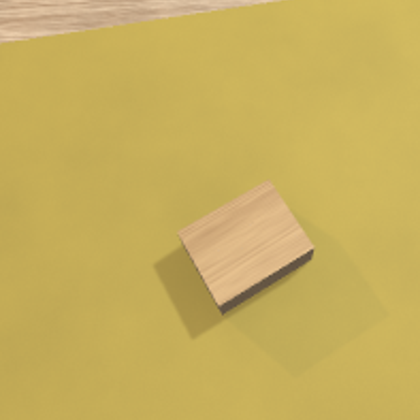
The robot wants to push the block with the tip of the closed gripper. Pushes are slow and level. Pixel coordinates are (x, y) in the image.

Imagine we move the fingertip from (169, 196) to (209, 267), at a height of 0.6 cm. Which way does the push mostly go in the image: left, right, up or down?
down

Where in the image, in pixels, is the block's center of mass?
(245, 246)

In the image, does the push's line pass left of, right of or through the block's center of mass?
Left of it

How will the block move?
It slides, and turns counterclockwise by about 35° (seen from above).
